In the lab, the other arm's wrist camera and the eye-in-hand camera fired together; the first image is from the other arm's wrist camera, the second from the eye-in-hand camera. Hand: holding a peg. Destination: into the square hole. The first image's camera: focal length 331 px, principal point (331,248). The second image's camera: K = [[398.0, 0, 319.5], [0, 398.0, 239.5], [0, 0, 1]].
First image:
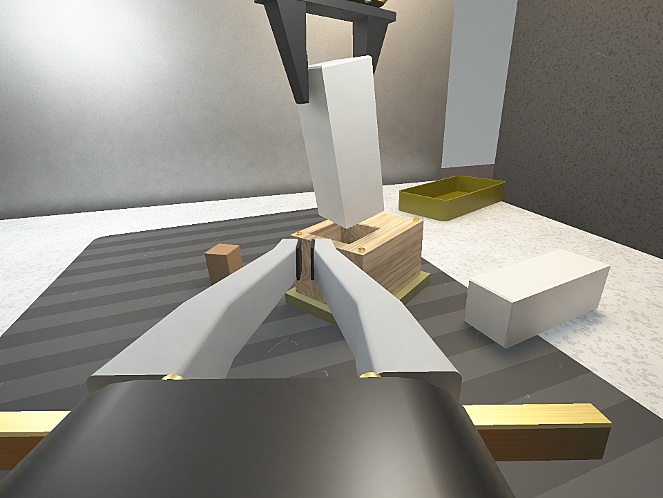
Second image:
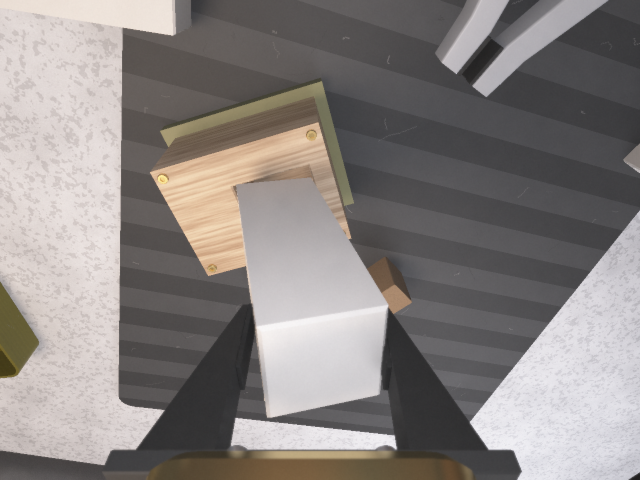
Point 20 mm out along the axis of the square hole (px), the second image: (281,226)
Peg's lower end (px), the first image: (351,213)
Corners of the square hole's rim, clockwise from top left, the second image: (232,187), (308,165), (329,230), (260,249)

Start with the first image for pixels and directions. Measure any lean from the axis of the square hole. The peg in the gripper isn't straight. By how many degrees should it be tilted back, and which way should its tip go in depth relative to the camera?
9°, tip toward the camera
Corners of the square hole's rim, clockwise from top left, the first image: (307,232), (340,219), (380,227), (349,243)

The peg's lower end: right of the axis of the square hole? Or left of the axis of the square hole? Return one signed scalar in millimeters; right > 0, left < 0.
6.3

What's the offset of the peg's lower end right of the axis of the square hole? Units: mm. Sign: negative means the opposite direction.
6.3

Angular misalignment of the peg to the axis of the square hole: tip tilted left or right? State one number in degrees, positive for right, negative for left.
6

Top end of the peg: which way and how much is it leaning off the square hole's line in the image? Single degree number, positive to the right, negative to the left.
-6°
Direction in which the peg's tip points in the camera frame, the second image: [-0.23, -0.48, 0.85]
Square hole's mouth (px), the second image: (282,209)
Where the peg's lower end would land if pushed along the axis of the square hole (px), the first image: (351,231)

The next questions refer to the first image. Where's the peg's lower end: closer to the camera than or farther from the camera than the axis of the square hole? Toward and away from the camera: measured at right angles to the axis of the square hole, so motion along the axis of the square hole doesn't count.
Closer
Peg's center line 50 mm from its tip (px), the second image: (291,259)
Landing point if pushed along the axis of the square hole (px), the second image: (277,200)

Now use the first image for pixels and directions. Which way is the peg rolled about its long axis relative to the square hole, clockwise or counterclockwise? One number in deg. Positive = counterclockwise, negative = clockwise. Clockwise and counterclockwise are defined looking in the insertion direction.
-16
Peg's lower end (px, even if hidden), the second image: (276,213)

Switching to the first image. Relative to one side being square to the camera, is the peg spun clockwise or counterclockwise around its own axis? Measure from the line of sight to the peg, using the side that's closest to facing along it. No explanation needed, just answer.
Counterclockwise
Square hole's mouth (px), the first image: (344,230)
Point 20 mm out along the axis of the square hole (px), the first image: (343,208)

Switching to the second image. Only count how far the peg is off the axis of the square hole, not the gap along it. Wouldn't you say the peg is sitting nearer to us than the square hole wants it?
Yes
